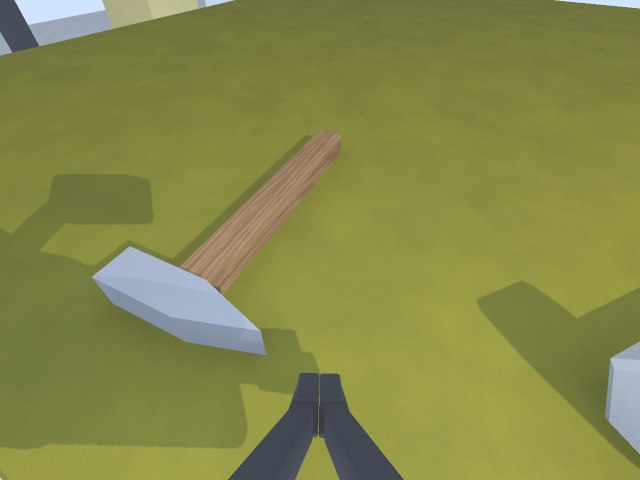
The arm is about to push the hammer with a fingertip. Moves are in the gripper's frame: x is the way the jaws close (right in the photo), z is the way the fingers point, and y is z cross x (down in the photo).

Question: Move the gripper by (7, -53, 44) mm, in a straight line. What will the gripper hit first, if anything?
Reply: Nothing
